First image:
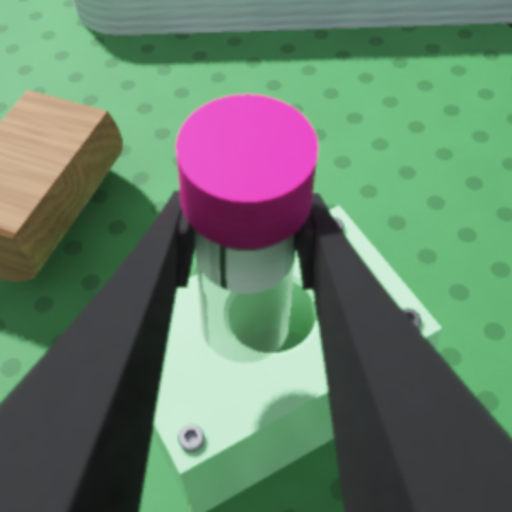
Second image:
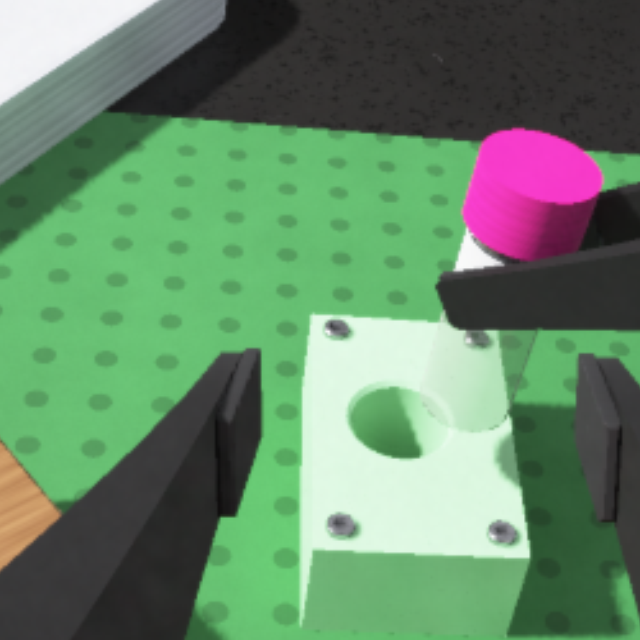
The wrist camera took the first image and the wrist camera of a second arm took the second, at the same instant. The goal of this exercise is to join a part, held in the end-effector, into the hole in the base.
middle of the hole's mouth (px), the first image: (272, 311)
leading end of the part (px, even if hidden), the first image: (244, 324)
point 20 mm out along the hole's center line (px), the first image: (268, 263)
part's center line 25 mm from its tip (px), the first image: (245, 260)
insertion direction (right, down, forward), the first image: [0.07, 0.66, 0.75]
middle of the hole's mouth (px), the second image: (400, 418)
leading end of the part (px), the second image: (463, 402)
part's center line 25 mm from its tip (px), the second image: (494, 309)
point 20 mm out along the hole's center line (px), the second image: (413, 352)
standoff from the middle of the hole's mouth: 18 mm
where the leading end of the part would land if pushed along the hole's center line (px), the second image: (449, 461)
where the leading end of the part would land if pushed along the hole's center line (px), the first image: (250, 365)
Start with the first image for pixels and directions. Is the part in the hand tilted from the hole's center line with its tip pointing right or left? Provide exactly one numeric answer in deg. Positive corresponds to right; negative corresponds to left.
-4
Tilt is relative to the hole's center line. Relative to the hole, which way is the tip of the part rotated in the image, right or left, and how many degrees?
Left, 4 degrees
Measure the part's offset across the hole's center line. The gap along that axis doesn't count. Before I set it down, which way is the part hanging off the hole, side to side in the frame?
Left
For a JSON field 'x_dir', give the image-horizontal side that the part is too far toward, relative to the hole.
left
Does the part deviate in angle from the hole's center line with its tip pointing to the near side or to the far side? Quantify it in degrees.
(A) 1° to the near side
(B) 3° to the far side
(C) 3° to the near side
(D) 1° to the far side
B
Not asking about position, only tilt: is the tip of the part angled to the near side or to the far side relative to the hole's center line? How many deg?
far side, 3°
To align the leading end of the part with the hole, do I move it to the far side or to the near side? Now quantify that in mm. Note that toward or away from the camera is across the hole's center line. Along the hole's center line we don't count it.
far side, 14 mm
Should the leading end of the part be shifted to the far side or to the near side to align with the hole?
far side
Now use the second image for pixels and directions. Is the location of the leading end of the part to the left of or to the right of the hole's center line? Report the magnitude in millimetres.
right, 12 mm
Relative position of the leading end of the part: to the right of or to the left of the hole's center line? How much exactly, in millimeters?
right, 12 mm
